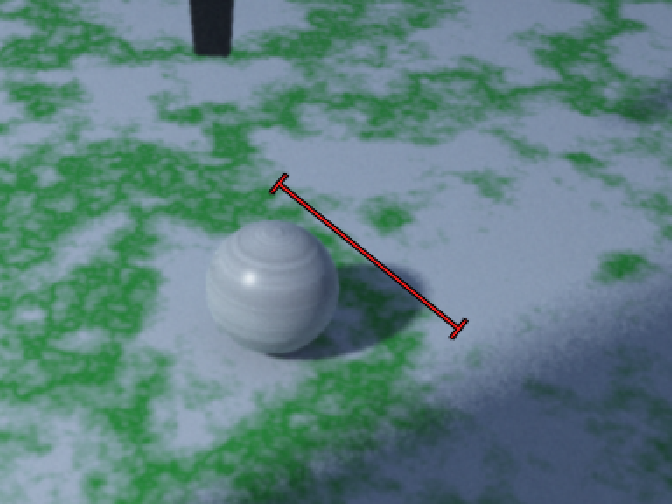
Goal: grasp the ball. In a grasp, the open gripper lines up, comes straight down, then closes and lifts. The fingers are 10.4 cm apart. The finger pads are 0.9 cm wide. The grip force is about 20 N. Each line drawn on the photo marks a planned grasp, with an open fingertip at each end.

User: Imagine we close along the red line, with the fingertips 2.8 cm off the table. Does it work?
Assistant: No.
